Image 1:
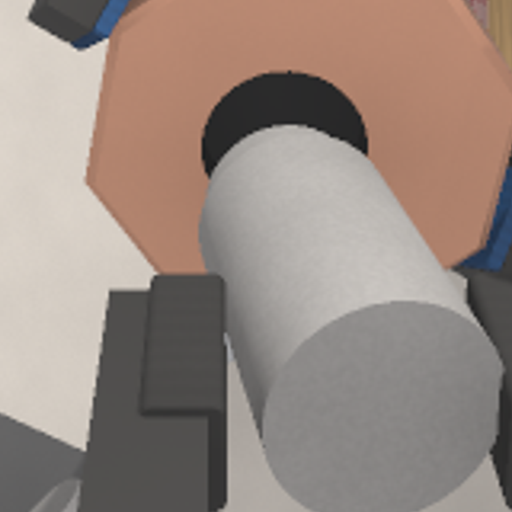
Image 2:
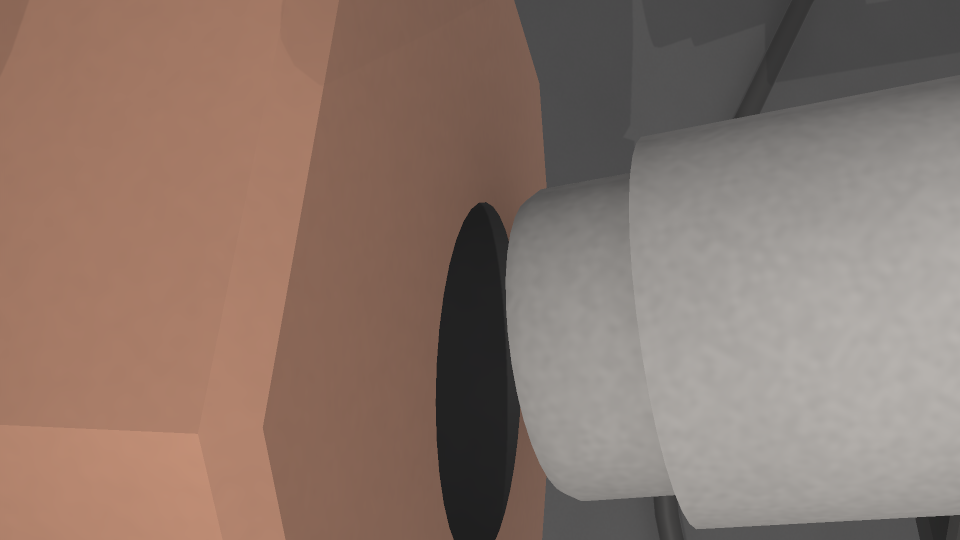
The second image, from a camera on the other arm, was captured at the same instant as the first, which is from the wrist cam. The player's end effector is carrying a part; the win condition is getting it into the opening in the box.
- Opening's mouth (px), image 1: (284, 148)
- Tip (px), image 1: (280, 194)
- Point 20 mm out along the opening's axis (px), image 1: (293, 222)
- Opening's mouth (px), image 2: (486, 379)
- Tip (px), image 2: (556, 343)
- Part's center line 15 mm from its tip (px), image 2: (777, 315)
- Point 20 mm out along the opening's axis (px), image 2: (802, 387)
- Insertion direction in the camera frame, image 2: [-0.97, 0.00, 0.24]
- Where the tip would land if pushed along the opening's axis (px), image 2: (501, 342)
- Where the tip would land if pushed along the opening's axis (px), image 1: (279, 180)

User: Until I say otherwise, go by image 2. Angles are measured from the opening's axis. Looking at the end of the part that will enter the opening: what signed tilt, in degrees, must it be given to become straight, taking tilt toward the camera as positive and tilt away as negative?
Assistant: 7°

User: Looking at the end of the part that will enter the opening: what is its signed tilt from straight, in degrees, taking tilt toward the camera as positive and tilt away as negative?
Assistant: -7°

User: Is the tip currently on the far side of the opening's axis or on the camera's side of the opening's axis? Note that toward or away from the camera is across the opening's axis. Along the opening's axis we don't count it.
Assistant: Far side

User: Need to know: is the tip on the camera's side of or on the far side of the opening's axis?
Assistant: Far side

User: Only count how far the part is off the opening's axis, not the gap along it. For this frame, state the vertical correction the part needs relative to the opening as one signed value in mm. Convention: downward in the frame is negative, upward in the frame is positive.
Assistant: -2.5 mm

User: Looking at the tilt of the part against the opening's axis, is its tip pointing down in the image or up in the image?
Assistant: Down
